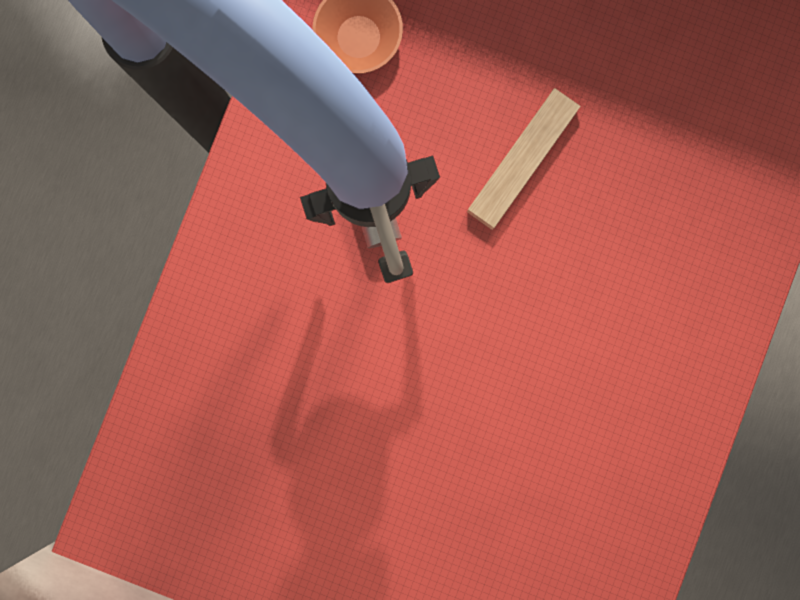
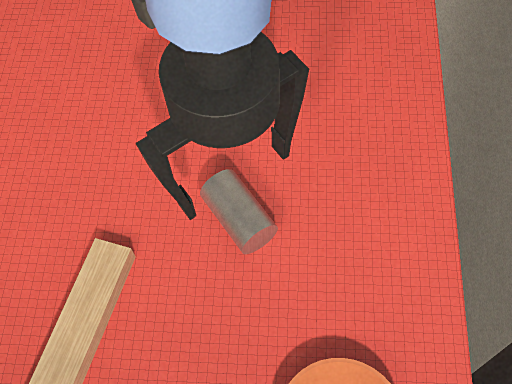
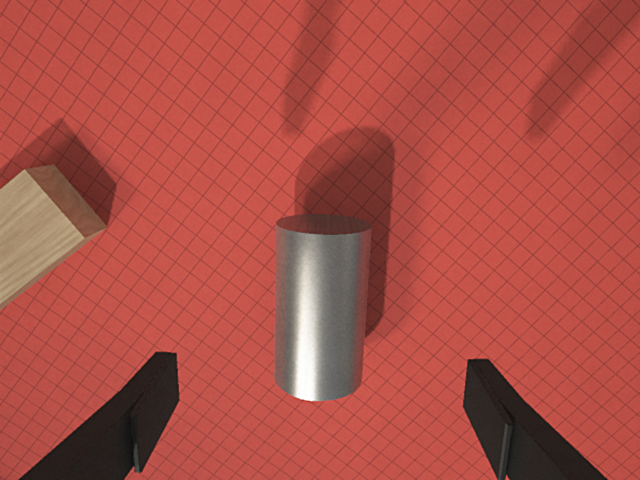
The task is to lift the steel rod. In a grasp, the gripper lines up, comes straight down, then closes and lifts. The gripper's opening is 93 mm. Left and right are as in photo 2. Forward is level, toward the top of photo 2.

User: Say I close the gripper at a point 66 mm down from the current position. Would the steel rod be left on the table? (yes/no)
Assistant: no
